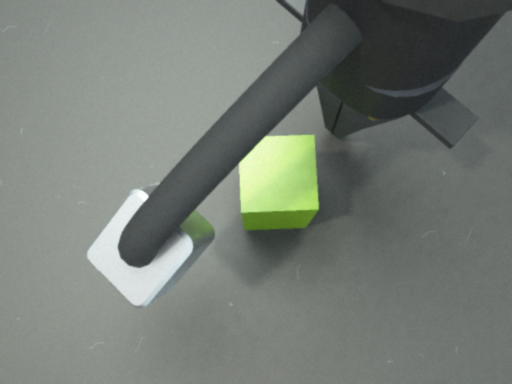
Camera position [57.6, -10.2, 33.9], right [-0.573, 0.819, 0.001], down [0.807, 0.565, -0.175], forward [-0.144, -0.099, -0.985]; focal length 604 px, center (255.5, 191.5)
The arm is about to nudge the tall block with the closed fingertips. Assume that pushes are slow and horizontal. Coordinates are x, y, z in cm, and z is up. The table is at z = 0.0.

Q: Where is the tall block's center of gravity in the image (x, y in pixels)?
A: [275, 187]
